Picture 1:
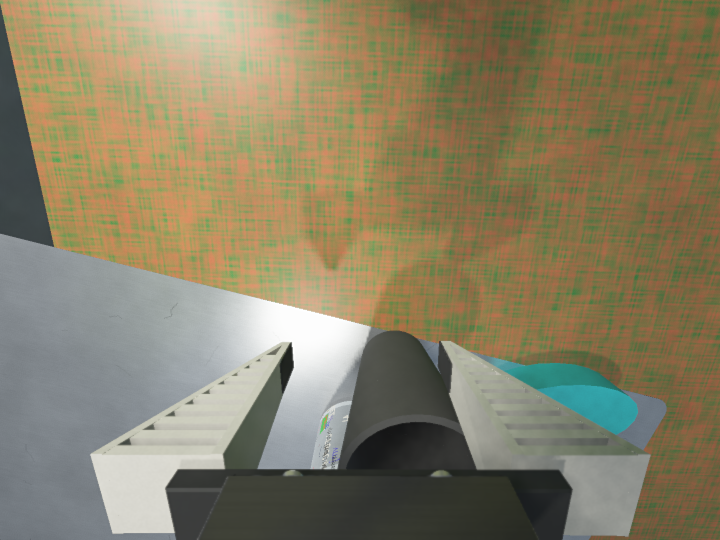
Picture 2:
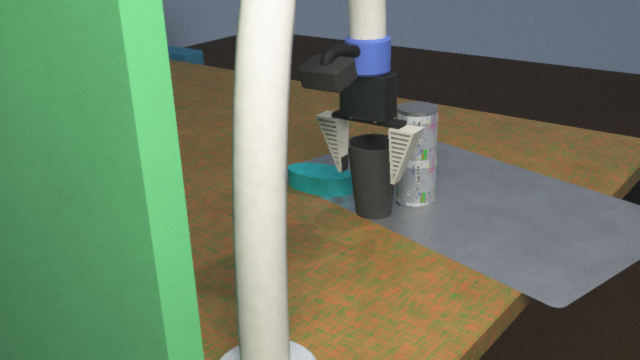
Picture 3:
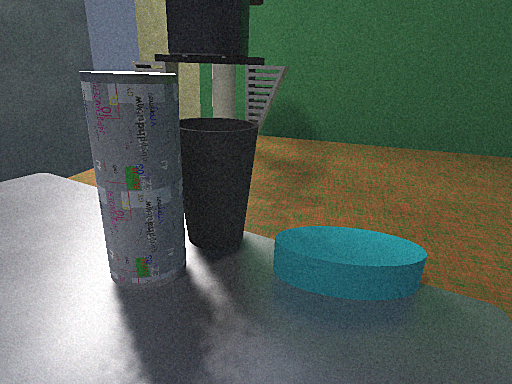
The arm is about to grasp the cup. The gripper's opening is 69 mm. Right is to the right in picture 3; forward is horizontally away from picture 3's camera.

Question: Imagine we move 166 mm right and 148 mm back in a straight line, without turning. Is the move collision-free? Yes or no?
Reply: No
